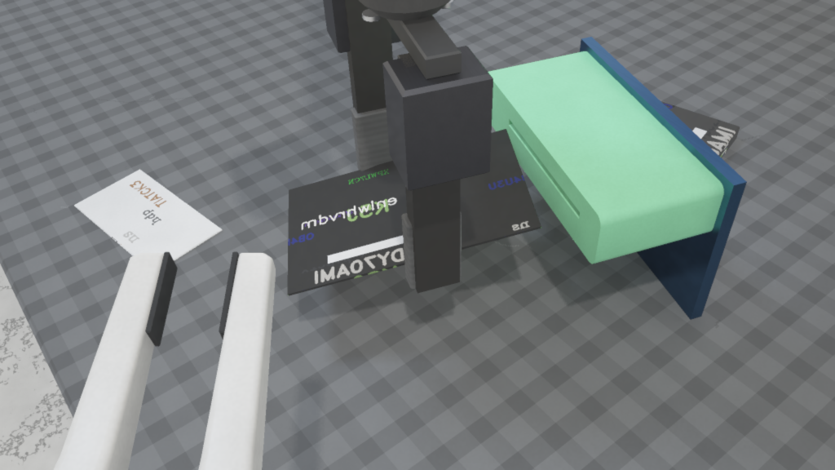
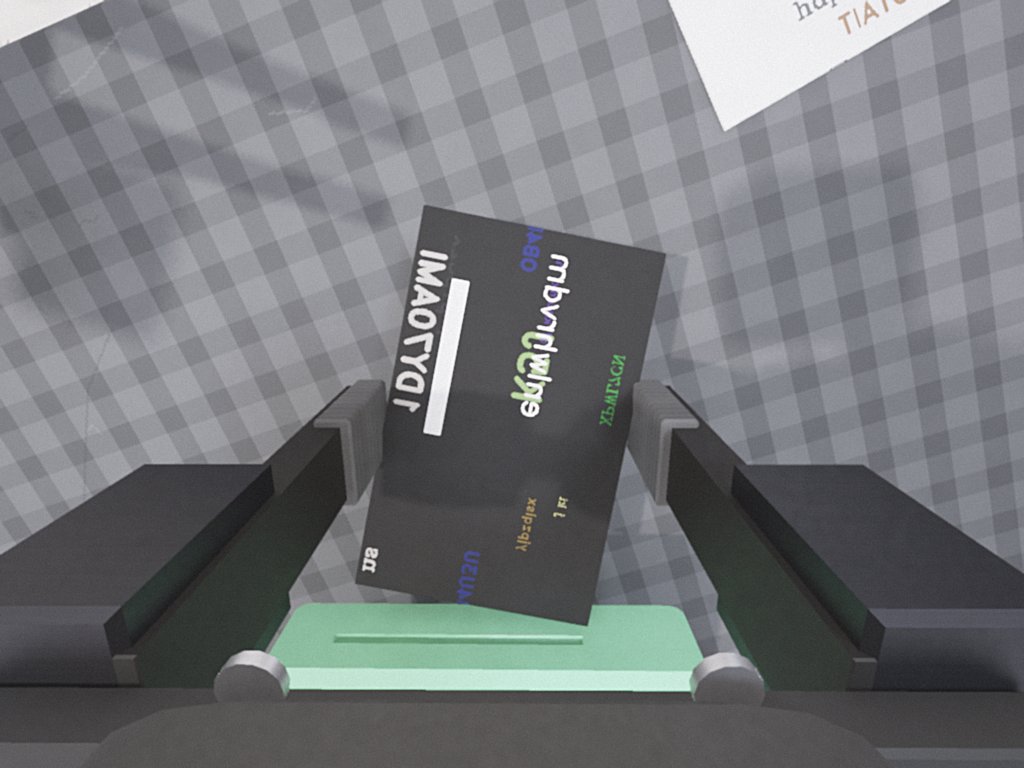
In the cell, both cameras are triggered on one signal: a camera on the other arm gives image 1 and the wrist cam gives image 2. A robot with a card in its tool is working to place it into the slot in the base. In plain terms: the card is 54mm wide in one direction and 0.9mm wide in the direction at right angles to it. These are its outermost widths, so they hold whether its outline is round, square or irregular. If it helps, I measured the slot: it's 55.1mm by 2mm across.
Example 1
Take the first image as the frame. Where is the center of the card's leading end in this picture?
[522, 174]
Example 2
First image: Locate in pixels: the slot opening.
[541, 165]
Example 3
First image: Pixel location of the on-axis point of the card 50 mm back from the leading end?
[384, 212]
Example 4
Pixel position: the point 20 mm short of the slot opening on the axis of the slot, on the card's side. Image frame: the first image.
[486, 178]
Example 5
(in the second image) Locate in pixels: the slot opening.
[458, 639]
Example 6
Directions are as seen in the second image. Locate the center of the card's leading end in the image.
[471, 604]
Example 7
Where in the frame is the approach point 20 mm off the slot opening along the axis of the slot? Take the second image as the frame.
[455, 560]
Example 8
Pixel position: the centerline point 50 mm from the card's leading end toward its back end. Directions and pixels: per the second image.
[514, 390]
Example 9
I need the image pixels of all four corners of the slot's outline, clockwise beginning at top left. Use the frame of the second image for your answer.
[337, 635], [580, 637], [581, 643], [334, 641]
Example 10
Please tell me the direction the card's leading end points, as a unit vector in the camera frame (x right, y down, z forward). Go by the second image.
[-0.19, 0.98, 0.06]
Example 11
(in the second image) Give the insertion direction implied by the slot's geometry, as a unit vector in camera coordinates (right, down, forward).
[0.00, 0.96, 0.27]
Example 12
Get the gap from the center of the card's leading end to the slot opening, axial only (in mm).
5 mm
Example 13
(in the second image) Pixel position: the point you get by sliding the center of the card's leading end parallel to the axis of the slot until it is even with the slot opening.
[472, 624]
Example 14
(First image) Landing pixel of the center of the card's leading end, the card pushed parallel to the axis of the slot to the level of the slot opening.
[536, 171]
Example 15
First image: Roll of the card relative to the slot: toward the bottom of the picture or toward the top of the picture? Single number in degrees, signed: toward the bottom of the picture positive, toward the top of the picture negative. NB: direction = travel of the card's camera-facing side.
0
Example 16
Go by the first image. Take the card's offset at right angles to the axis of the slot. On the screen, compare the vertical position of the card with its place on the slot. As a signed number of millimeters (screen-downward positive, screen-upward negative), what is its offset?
+2 mm
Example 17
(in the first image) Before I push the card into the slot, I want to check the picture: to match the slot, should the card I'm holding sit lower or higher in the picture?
higher
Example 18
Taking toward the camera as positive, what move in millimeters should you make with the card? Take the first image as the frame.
5 mm
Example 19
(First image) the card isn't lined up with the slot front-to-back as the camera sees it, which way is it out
back, away from the camera
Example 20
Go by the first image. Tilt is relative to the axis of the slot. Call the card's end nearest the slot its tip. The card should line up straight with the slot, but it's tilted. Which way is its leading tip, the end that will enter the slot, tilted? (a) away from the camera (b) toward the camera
b
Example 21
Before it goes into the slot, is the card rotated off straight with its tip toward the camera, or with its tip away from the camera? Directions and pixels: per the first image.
It's rotated with its tip toward the camera.
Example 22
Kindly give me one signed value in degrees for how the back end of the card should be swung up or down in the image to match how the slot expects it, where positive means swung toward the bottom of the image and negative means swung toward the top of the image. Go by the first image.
-2°
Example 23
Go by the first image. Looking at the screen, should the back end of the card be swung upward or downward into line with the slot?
upward
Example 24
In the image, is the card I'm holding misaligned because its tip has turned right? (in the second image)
No
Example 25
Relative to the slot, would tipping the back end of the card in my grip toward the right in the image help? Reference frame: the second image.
No
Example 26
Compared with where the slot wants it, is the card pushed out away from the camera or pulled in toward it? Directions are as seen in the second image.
Pushed out
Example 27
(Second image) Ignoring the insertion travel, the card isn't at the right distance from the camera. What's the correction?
Bring it closer to the camera.
